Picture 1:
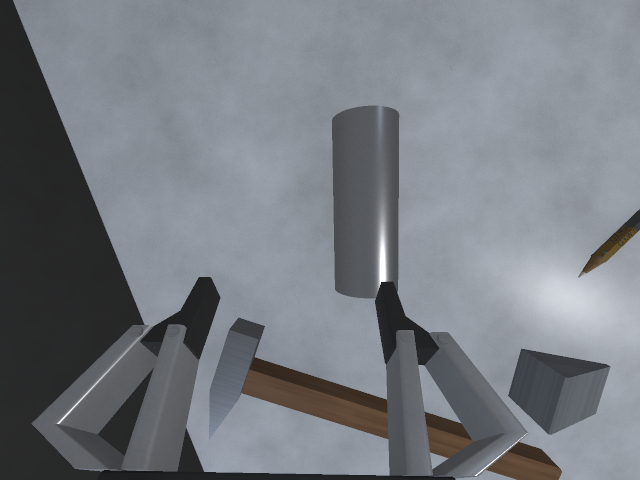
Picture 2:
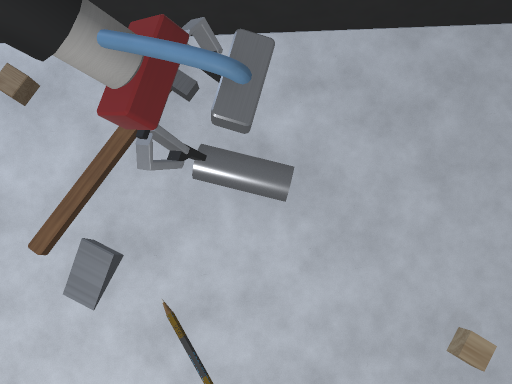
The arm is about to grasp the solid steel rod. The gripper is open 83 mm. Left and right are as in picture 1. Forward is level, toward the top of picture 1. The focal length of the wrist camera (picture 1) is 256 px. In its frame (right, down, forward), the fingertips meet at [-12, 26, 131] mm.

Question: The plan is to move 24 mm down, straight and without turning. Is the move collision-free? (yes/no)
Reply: no
